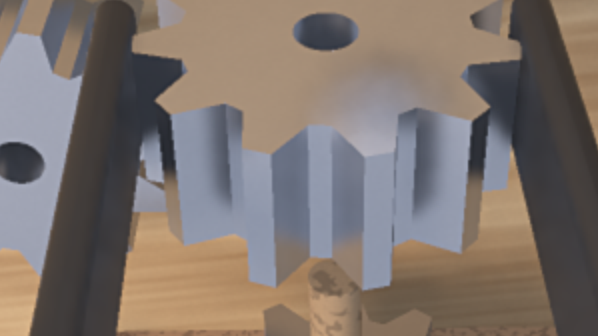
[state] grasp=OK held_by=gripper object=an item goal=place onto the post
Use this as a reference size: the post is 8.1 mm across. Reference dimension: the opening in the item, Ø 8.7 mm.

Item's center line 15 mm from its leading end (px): (326, 73)
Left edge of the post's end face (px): (307, 277)
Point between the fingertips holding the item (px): (323, 56)
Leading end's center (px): (326, 158)

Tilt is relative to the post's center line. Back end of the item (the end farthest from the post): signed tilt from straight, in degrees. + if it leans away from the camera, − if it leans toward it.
-2°

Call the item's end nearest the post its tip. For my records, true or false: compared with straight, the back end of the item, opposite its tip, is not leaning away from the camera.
True
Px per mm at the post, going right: 6.5
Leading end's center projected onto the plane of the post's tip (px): (331, 282)
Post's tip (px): (334, 276)

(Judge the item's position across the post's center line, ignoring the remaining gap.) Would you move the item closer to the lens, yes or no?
No
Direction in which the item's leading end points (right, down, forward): [0.02, 0.81, 0.58]
